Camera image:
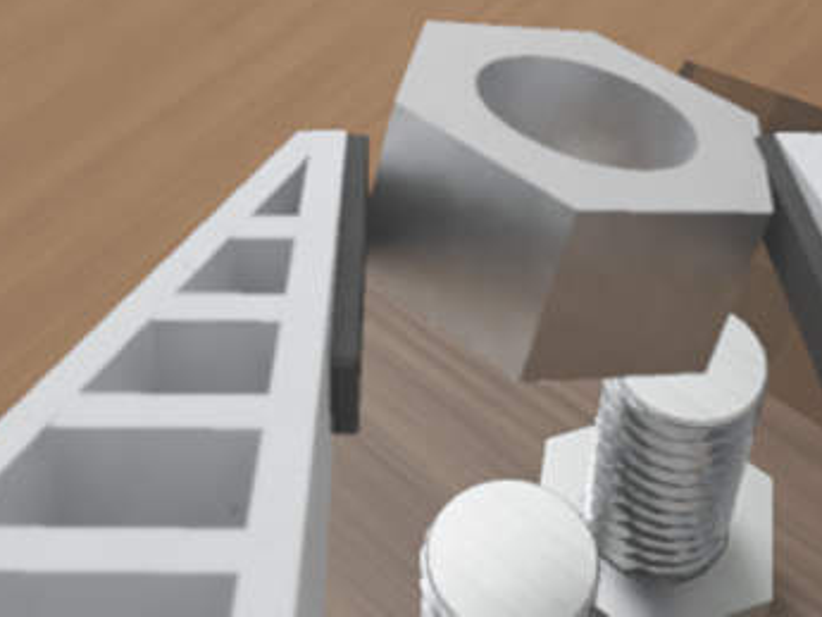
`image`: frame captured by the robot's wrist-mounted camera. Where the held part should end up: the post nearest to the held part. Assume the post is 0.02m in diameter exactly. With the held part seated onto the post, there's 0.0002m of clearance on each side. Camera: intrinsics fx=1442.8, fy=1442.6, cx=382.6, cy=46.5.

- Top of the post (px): (512, 555)
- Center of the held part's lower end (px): (533, 268)
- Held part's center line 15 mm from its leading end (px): (580, 129)
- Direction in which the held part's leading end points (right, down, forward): [-0.23, 0.88, 0.40]
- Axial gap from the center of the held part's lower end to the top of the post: 41.5 mm
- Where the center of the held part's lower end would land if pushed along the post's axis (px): (510, 509)

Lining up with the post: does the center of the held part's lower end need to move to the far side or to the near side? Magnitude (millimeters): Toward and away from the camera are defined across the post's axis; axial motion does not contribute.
Near side, 5.4 mm

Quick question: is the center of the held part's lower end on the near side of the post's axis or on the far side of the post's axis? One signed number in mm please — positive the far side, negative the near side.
5.4

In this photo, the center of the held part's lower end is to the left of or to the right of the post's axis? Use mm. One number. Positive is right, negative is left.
-0.7

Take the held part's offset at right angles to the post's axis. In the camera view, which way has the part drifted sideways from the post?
To the left

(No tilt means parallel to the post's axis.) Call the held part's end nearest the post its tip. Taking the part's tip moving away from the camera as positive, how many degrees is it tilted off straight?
-18.6°

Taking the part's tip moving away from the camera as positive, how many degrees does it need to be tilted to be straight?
18.6°

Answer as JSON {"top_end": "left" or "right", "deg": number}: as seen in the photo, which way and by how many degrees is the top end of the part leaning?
{"top_end": "right", "deg": 11.0}

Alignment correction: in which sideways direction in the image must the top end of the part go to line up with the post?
Left
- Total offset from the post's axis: 5.5 mm
